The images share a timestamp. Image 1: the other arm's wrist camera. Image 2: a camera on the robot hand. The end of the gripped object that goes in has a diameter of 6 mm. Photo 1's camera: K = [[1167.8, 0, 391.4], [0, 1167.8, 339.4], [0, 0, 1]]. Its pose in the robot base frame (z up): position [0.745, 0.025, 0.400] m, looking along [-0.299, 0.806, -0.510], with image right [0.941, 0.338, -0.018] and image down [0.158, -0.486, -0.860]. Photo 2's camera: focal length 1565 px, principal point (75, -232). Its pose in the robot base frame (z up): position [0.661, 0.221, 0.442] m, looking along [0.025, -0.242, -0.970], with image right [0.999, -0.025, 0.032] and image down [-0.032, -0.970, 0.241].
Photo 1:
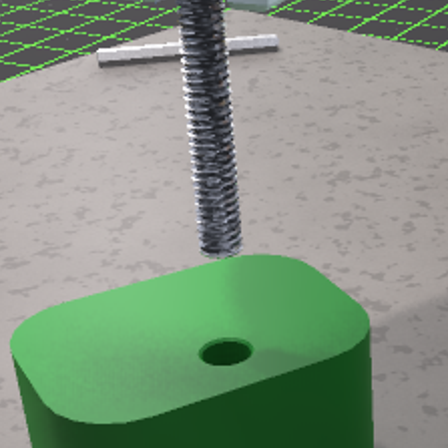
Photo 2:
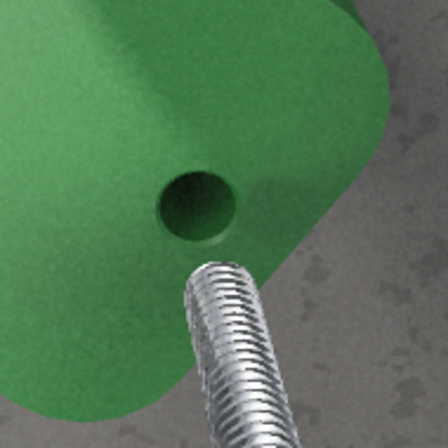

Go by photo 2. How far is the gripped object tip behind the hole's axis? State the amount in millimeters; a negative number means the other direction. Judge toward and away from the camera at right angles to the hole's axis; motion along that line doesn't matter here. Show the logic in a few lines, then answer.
Photo 2: tip at (219, 291), hole at (198, 209)
Photo 1: tip at (221, 250), hole at (226, 351)
Let g be the gap along the axis, d the offset away from photo 2's camera, and s the offset to the right in photo 2
s ≈ 0.3 mm
In photo 2 it looks 6.5 mm out along the axis: 0.5 g + 0.86 d = 6.5
In photo 1 it looks 13.7 mm out along the axis: 0.86 g - 0.48 d - 0.17 s = 13.7
Solving: g = 15.3 mm, d = -1.3 mm
Final answer: -1.3

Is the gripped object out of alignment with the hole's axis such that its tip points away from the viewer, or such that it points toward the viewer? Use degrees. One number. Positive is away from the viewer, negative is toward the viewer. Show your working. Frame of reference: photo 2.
Tip at (219, 291)
10 mm back along its center line: (236, 364)
If it were straight, that would be at (235, 367)
The difference has a component of 2.5 px toward the viewer
At about 11.81 px/mm, that's 2.5 / 11.81 = 0.2 mm
Its rear end leans asin(0.2 / 10) = 1° that way, so its tip points away from the viewer
Final answer: 1
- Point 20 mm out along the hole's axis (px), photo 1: (212, 221)
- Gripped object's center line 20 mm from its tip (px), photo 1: (208, 106)
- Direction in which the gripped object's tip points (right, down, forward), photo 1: [0.00, 0.87, 0.49]
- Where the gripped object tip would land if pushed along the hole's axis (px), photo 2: (198, 195)
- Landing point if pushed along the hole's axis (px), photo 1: (231, 346)

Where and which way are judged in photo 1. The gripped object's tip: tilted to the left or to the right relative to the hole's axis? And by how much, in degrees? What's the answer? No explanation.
1° left

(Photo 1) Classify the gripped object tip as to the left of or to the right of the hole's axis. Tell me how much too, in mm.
0.8 mm right

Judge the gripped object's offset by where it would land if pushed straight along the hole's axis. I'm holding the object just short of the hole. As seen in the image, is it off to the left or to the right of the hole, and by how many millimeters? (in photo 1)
To the right, 0.8 mm
